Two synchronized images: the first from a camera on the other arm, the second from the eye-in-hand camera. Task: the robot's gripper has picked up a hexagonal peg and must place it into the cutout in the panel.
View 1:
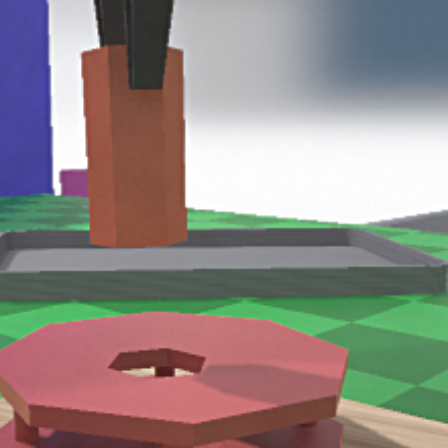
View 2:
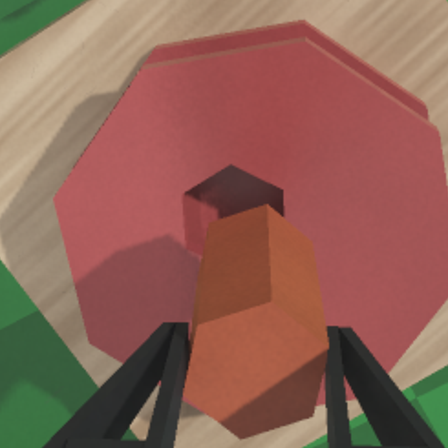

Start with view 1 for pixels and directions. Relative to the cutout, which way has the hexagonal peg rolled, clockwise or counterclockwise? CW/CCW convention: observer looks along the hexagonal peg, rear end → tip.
Clockwise
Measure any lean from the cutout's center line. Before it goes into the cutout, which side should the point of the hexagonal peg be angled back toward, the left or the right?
It should be angled back toward the left.
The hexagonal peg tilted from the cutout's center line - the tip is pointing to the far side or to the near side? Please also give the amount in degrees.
Near side, 2°
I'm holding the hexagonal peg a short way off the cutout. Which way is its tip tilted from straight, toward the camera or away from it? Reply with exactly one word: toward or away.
toward
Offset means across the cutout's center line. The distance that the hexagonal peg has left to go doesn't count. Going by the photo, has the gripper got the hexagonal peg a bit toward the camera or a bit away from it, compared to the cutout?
A bit away from the camera, 3.6 mm.
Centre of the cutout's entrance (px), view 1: (158, 362)
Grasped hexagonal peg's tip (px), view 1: (139, 241)
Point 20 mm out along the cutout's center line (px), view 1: (158, 261)
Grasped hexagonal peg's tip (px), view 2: (254, 260)
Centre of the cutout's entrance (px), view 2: (234, 219)
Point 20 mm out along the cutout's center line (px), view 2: (227, 266)
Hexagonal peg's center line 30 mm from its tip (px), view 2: (255, 352)
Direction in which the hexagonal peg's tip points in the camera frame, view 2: [-0.05, -0.21, 0.98]
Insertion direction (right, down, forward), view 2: [-0.01, -0.24, 0.97]
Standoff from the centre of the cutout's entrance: 23.2 mm
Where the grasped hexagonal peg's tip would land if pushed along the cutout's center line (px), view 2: (259, 206)
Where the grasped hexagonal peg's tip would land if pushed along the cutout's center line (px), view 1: (140, 357)
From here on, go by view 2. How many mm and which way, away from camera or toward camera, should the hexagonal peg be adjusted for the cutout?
2.9 mm away from the camera.
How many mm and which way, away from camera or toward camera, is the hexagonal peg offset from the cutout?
2.9 mm toward the camera.
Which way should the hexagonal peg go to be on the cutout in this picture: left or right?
left
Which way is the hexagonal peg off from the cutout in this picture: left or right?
right
